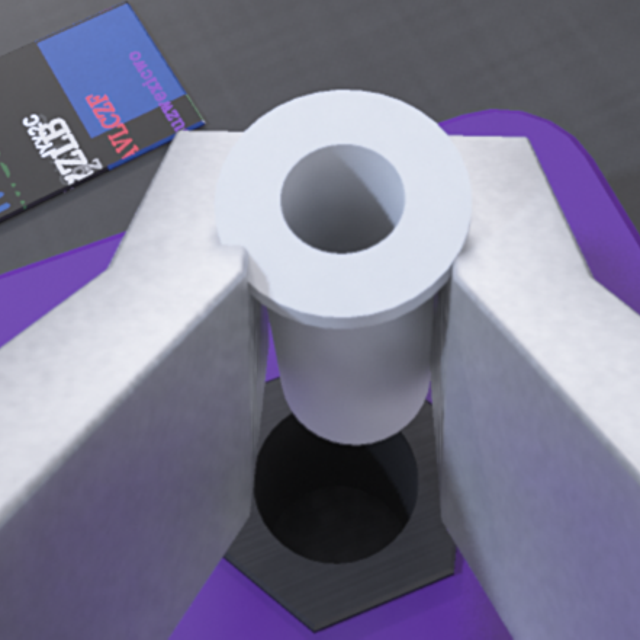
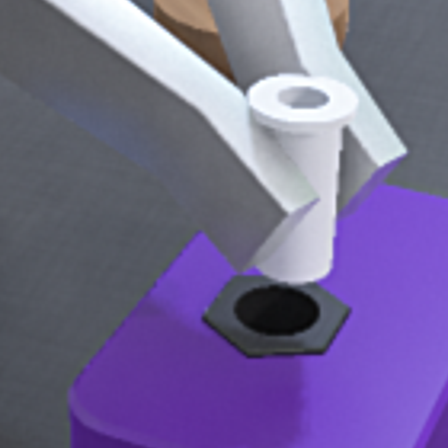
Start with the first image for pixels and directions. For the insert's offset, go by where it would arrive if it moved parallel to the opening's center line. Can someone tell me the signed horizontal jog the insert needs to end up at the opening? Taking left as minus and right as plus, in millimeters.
-2.1 mm

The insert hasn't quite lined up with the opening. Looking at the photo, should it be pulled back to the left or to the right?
It should be pulled back to the left.

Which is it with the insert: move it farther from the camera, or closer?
Move it closer to the camera, 5.1 mm.

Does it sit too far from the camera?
Yes.

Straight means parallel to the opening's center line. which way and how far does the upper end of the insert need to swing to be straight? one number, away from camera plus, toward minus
+2°

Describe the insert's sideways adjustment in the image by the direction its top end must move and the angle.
Right, 2°
